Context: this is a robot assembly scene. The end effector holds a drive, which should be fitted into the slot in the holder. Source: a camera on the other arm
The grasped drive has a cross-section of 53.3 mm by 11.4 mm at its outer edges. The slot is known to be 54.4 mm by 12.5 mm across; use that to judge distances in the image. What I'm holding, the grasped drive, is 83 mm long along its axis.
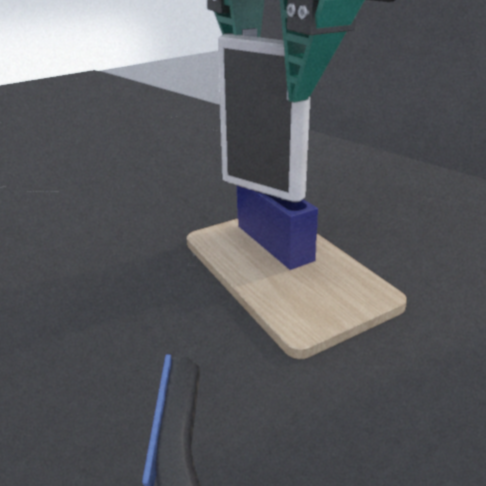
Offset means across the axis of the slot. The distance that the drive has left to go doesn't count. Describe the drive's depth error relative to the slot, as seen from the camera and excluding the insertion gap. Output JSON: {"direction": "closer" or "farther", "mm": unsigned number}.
{"direction": "farther", "mm": 2.5}
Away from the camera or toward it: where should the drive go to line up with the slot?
Toward it
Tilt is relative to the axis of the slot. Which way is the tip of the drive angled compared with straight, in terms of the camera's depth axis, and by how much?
Away from the camera, 2°
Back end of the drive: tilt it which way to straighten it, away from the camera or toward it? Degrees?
Away from the camera, 2°
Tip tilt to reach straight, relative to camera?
2° toward the camera.
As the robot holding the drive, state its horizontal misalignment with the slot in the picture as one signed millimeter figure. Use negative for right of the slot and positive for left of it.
+6.7 mm
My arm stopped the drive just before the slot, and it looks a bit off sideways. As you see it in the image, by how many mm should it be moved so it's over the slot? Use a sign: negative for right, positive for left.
-6.7 mm
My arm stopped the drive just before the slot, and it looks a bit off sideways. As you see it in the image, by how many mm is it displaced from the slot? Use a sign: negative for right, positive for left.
+6.7 mm
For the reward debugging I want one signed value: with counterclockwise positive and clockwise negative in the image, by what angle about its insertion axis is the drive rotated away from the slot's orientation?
26°
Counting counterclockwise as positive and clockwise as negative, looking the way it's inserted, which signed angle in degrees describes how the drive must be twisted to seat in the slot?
-26°
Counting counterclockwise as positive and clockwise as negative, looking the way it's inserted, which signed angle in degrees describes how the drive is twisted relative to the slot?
26°
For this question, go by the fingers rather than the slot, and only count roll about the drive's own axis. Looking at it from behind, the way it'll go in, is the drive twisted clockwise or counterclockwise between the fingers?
counterclockwise
